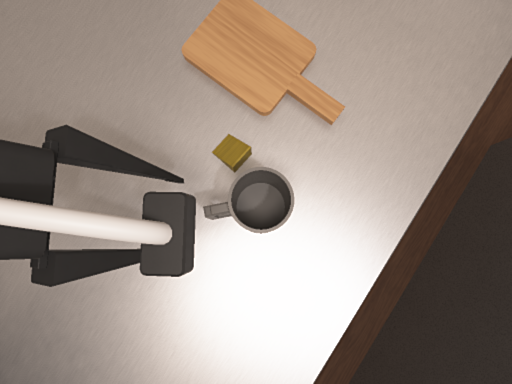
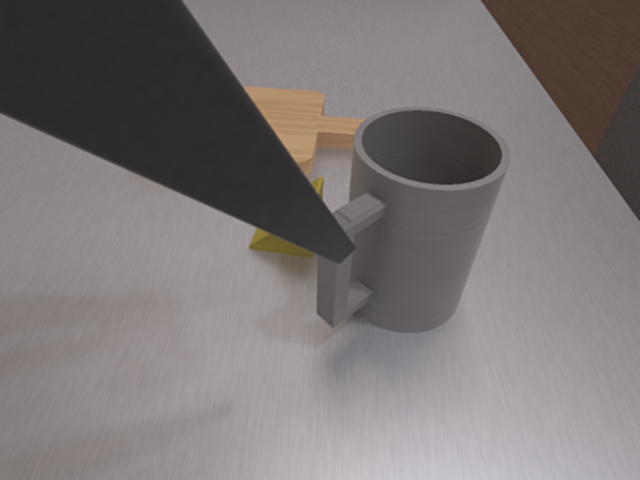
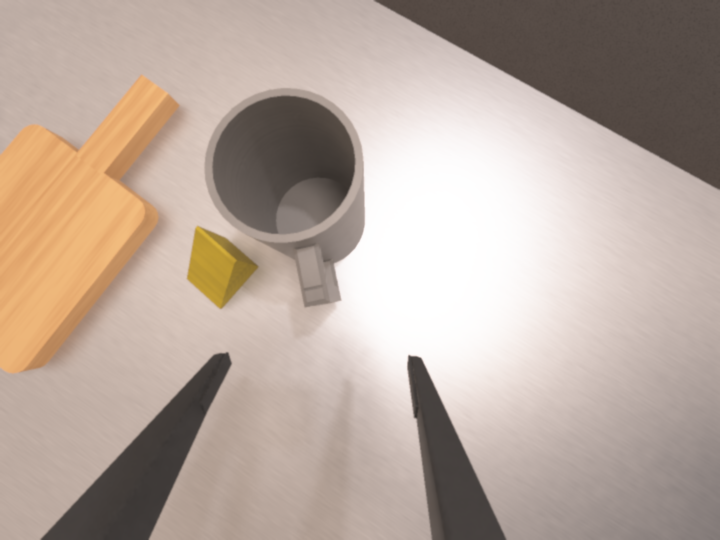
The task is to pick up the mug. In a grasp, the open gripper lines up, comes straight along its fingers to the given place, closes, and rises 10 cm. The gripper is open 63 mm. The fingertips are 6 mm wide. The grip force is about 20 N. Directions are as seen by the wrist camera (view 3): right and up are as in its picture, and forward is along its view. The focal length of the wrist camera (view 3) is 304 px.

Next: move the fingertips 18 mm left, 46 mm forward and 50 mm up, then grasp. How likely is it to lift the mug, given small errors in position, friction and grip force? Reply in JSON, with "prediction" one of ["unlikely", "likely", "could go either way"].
{"prediction": "could go either way"}
